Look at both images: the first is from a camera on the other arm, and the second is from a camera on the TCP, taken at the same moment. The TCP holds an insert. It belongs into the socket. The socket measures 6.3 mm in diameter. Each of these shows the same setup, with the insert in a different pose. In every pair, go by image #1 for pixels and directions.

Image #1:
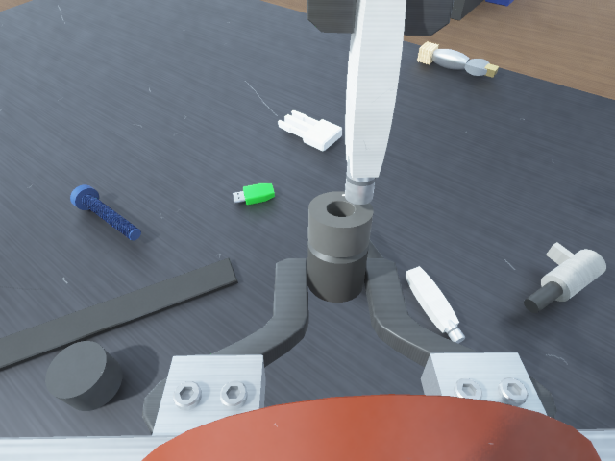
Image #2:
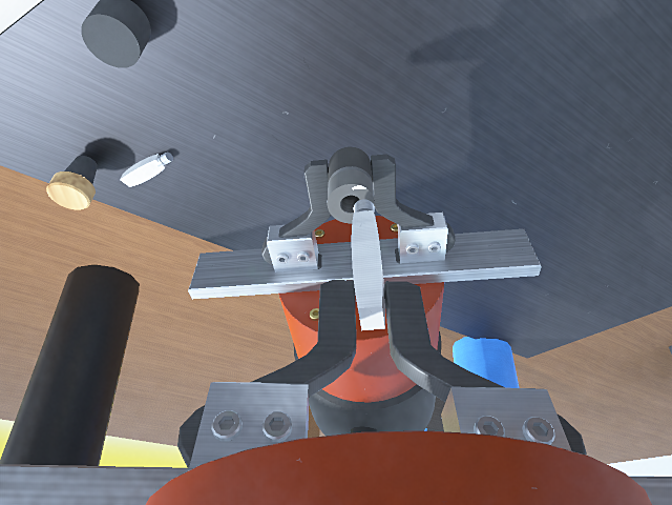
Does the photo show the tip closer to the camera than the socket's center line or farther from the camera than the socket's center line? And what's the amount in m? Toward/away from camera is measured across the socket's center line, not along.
farther, 0.0009 m
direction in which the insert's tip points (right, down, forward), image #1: [-0.01, 0.80, 0.60]

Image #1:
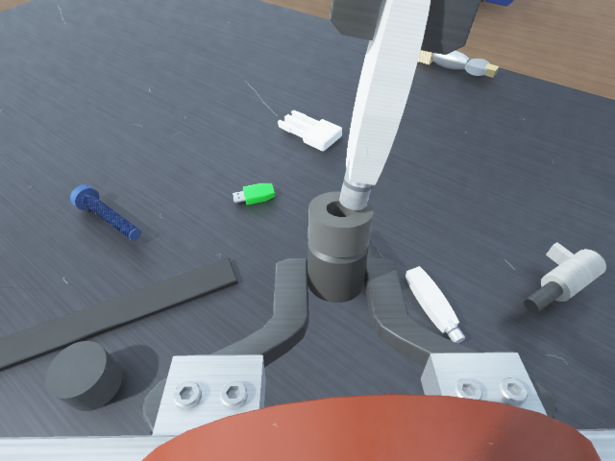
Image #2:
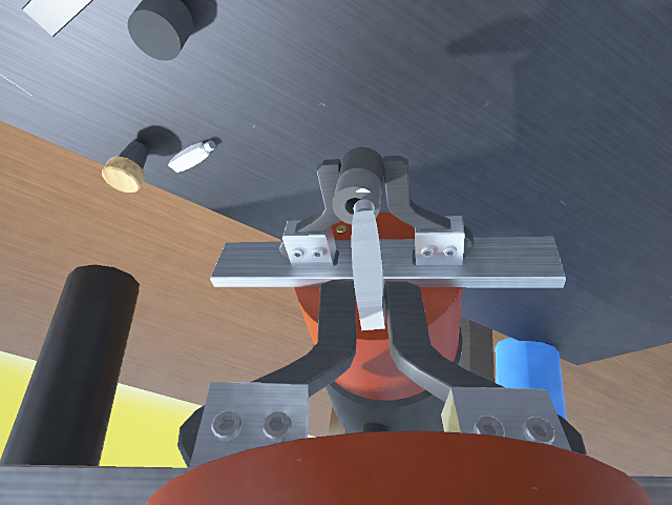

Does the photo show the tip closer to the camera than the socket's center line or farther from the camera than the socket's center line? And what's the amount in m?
farther, 0.0009 m
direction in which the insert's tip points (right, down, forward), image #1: [-0.15, 0.80, 0.58]

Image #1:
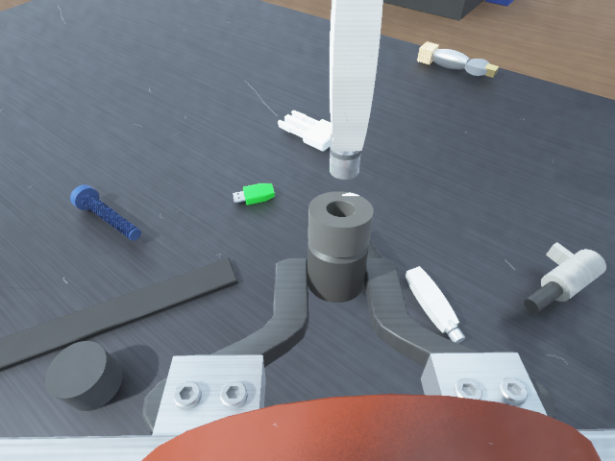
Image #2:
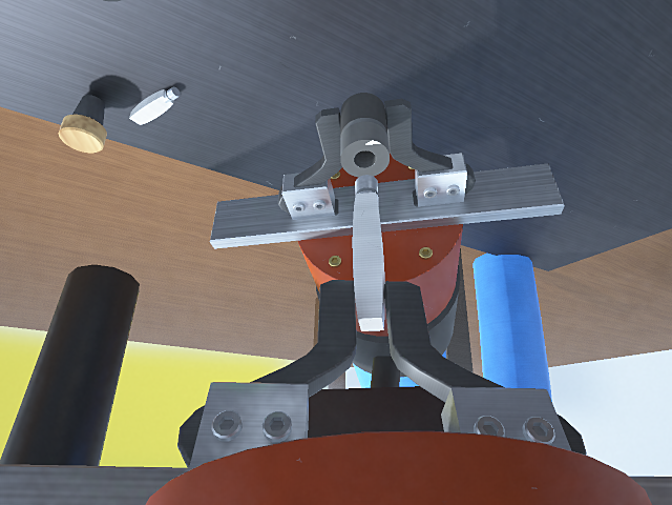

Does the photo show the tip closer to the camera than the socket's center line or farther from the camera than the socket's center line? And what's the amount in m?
0.0000 m
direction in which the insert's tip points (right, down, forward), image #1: [0.00, 0.74, 0.67]

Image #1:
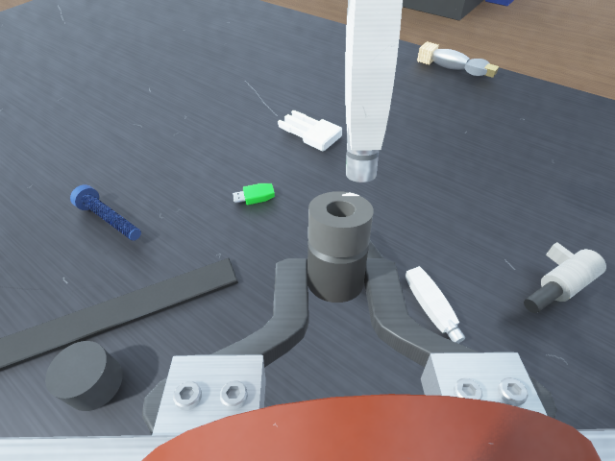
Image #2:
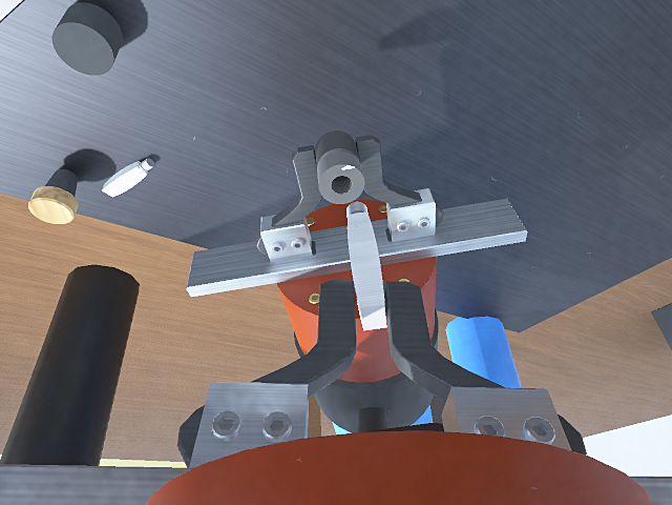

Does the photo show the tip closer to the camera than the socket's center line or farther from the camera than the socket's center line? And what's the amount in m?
closer, 0.0024 m
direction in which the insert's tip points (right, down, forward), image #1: [0.01, 0.81, 0.58]
